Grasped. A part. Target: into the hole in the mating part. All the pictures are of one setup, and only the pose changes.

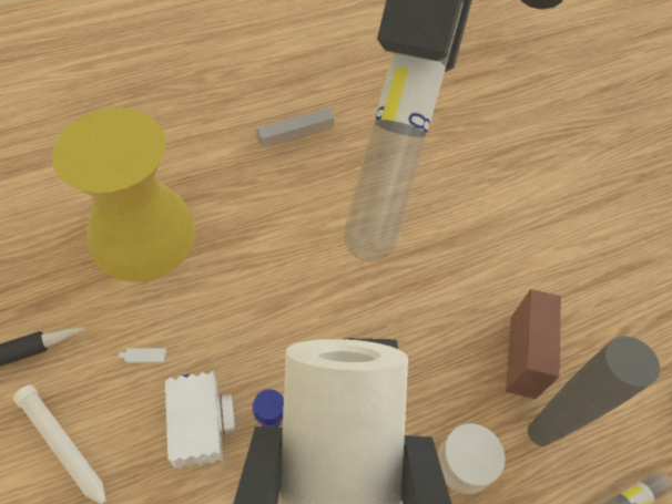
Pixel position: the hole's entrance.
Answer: (346, 353)

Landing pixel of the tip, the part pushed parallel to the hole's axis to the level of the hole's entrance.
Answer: (358, 356)

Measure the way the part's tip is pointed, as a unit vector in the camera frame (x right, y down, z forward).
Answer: [-0.27, 0.96, -0.03]

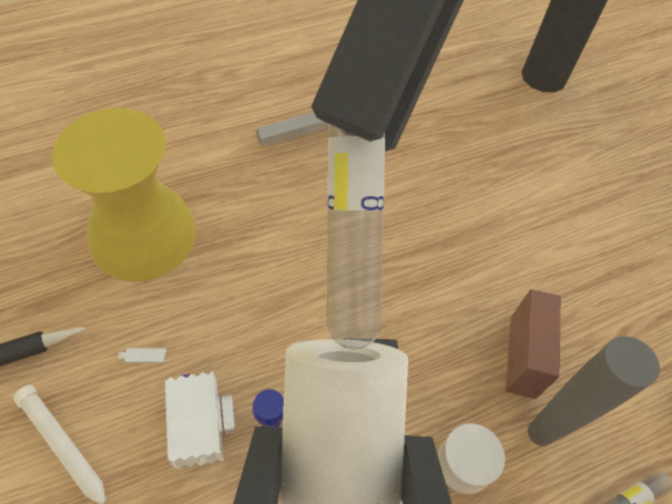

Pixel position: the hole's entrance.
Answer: (346, 353)

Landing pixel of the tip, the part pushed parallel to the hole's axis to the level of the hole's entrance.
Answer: (352, 358)

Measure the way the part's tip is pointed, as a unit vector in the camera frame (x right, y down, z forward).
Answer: [-0.01, 1.00, 0.06]

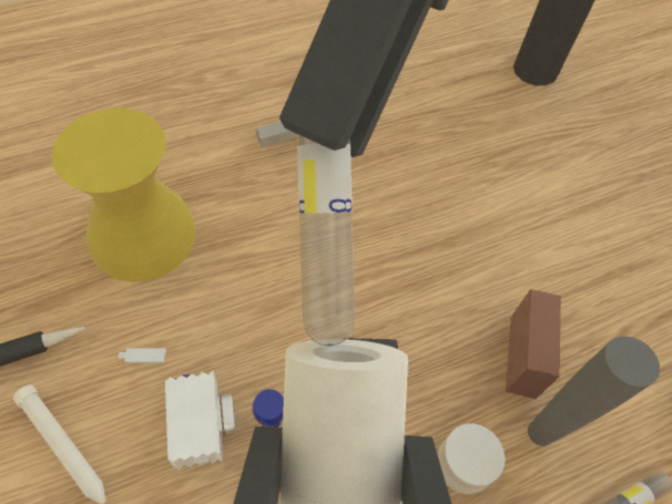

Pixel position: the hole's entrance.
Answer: (346, 353)

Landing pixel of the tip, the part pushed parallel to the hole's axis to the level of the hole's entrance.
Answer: (329, 350)

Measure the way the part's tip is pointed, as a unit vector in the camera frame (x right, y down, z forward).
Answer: [0.03, 1.00, 0.02]

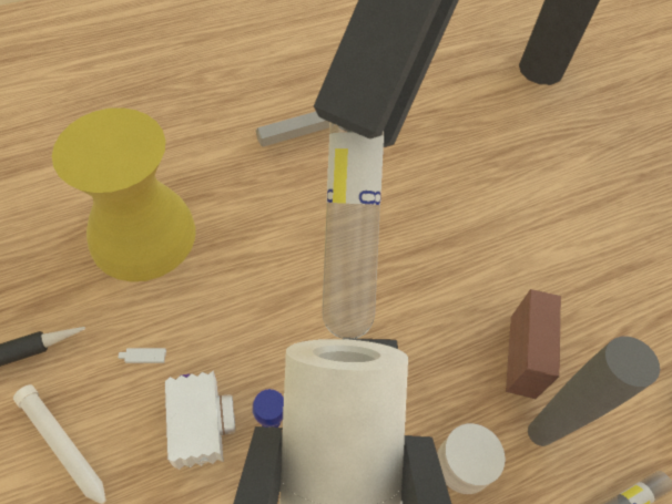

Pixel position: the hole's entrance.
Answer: (346, 353)

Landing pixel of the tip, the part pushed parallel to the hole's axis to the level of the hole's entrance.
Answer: (346, 353)

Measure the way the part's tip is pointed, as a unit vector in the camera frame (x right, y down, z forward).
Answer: [-0.04, 1.00, 0.03]

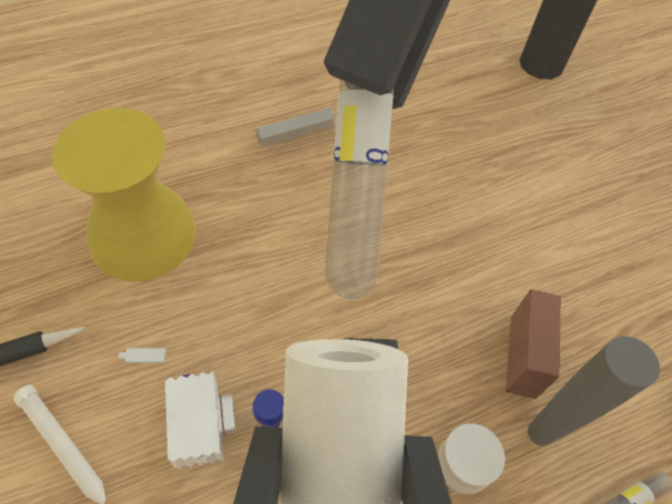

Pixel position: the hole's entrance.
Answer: (346, 353)

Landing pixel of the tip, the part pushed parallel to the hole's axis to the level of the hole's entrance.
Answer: (346, 353)

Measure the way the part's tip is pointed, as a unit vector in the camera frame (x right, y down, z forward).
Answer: [-0.08, 1.00, 0.04]

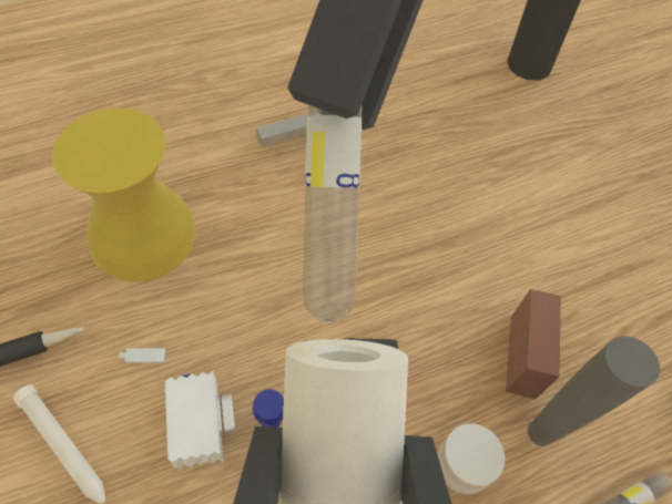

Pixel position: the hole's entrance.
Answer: (346, 353)

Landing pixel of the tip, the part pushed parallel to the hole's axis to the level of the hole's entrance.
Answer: (326, 351)

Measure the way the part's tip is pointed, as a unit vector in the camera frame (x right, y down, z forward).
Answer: [-0.03, 1.00, 0.08]

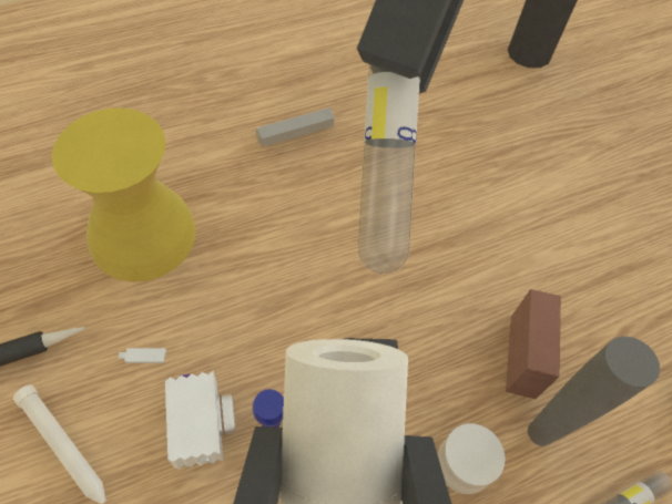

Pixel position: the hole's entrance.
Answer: (346, 353)

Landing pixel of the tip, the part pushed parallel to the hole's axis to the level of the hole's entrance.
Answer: (378, 350)

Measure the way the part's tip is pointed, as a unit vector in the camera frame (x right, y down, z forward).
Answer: [-0.06, 1.00, -0.05]

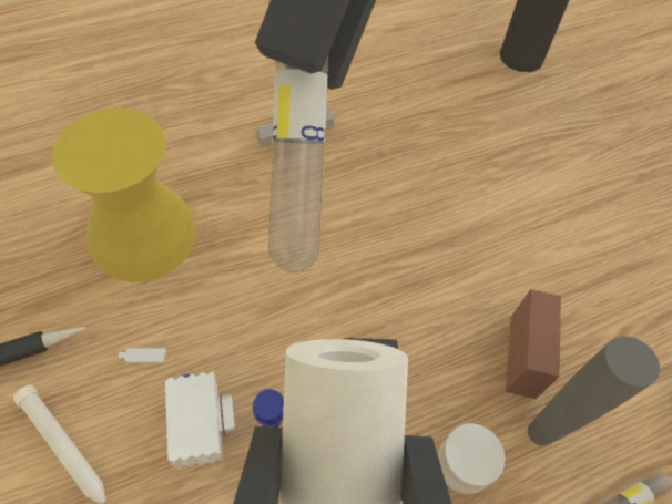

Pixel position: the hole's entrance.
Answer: (346, 353)

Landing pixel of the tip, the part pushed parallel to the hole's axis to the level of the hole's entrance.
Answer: (289, 345)

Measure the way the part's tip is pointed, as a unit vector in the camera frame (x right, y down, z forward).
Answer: [-0.04, 1.00, 0.04]
